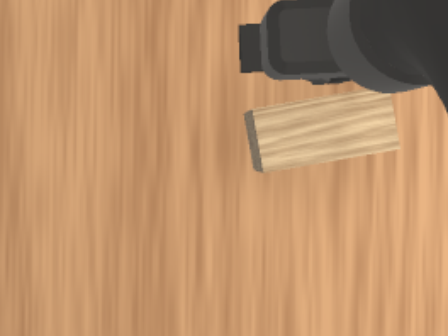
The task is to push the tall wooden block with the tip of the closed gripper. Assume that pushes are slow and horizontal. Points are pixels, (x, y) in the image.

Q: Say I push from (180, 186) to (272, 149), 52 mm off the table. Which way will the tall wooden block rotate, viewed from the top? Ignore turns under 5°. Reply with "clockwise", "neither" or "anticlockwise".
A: neither

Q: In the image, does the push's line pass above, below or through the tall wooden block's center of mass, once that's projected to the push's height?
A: Through it

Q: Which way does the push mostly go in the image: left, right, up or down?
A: right
